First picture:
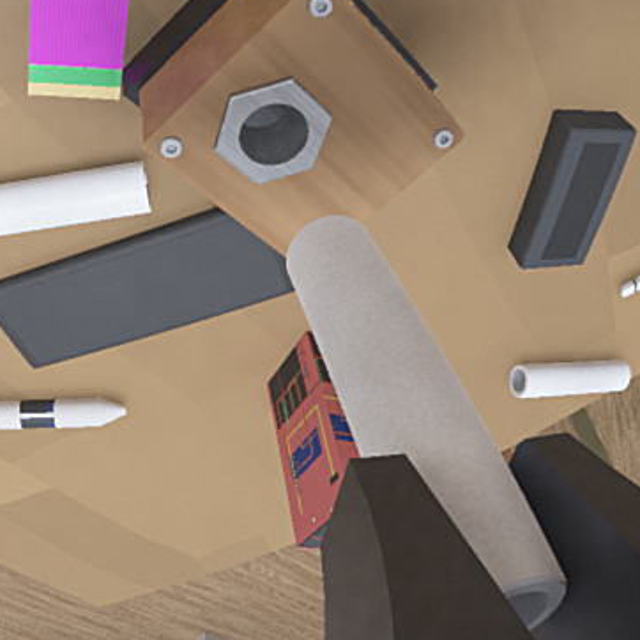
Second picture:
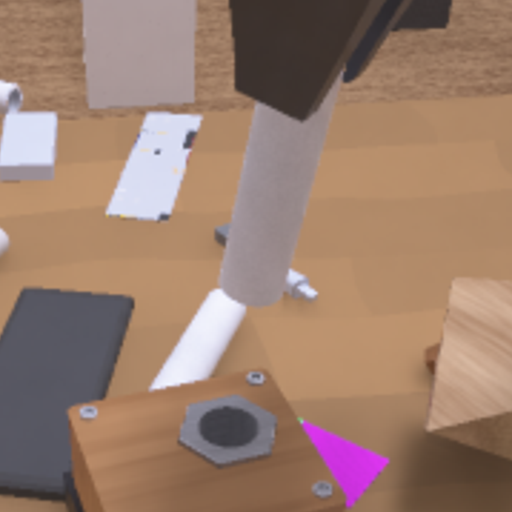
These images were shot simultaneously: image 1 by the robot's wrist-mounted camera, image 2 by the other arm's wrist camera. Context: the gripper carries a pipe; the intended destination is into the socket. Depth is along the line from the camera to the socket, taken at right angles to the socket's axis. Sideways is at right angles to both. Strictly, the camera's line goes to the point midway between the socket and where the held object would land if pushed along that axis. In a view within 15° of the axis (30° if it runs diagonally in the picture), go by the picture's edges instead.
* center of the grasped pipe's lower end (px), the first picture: (329, 255)
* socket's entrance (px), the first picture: (274, 135)
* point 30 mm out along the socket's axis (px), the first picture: (302, 210)
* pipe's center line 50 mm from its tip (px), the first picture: (431, 462)
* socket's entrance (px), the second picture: (228, 426)
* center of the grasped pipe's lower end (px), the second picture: (251, 285)
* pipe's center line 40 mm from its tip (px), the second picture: (285, 144)
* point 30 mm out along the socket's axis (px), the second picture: (232, 341)
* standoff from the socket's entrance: 49.3 mm
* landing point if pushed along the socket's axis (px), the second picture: (242, 432)
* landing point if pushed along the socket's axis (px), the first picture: (276, 119)
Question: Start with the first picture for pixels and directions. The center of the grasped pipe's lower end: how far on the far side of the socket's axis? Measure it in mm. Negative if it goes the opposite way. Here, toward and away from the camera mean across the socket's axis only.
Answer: -3.9
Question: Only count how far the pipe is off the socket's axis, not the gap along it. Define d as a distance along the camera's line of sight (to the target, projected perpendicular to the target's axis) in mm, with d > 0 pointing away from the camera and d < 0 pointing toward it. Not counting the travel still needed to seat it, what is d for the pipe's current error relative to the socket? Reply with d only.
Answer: -3.9
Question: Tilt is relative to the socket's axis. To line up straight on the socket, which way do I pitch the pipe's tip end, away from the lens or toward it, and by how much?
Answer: Toward the lens, 8°
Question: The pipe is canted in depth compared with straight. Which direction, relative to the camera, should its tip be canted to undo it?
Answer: Toward the camera
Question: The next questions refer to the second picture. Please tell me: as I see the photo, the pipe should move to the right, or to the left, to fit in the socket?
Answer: To the left
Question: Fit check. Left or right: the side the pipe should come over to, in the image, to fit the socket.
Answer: Left
